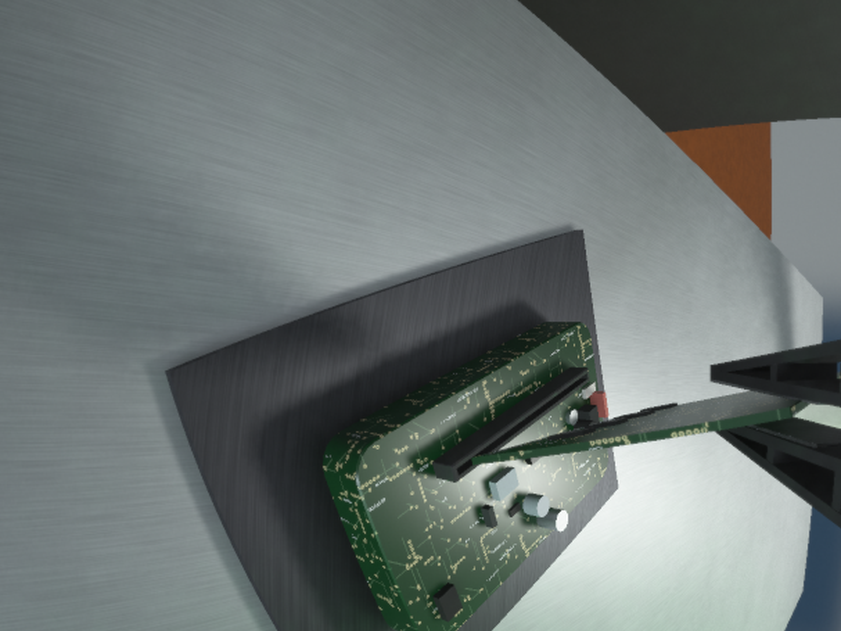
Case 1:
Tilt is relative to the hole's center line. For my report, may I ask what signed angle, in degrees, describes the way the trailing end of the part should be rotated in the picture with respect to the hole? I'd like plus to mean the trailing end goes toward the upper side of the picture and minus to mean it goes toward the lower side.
-13°
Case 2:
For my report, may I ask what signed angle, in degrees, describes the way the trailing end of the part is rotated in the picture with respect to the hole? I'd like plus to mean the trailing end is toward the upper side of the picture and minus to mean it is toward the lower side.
+13°
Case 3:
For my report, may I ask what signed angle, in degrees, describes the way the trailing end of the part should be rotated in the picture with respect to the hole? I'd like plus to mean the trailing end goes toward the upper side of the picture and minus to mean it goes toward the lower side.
-13°
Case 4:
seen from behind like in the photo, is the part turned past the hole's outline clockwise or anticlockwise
clockwise
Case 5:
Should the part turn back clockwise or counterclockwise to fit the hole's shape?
counterclockwise
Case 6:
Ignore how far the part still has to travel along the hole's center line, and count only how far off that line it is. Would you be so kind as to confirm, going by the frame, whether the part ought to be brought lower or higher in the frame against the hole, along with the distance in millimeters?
Higher, 4 mm
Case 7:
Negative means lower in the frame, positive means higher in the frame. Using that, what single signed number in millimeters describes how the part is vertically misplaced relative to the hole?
-4 mm
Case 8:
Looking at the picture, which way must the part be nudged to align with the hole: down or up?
Up
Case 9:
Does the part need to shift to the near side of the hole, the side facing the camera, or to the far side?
far
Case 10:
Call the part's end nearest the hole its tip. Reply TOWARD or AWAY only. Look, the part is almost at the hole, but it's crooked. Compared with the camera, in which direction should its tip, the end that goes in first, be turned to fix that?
TOWARD
